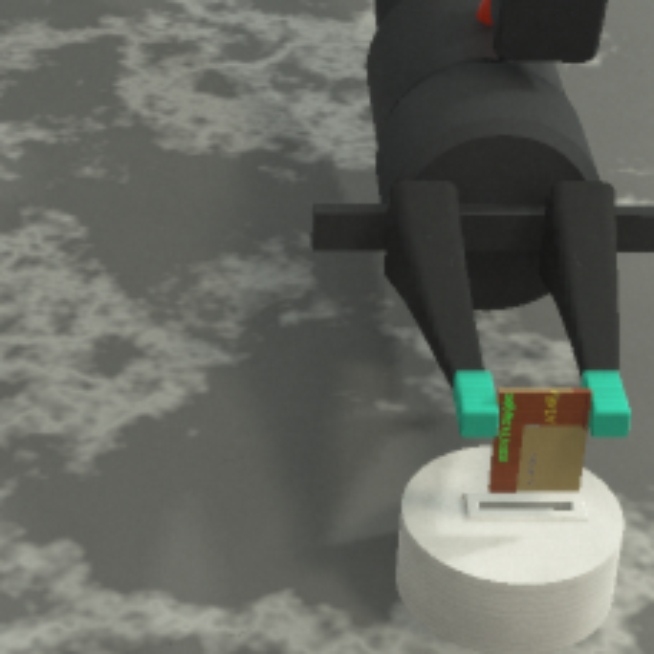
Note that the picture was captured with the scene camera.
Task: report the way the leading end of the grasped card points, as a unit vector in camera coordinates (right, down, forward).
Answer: [-0.03, 0.83, 0.55]
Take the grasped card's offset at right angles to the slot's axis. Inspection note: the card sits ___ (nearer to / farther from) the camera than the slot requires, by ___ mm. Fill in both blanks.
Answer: Nearer to, 6.1 mm
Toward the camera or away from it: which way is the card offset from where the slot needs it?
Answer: Toward
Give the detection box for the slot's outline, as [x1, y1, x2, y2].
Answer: [478, 500, 573, 509]
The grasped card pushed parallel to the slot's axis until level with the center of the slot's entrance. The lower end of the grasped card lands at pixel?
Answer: (530, 519)
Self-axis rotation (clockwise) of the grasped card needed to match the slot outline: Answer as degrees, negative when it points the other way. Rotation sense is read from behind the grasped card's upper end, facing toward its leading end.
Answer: 0.0
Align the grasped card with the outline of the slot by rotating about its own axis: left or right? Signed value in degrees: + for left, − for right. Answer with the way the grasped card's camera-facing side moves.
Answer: 0.0
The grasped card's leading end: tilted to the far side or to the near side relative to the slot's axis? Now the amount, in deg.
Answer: Near side, 0.8°
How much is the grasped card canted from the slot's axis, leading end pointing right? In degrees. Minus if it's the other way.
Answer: 0.5
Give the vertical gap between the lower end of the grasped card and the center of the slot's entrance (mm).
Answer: 9.8 mm
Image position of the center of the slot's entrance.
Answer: (525, 505)
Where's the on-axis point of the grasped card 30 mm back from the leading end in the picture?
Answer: (544, 396)
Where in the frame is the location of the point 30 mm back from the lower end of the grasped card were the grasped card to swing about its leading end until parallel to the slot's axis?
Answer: (545, 397)
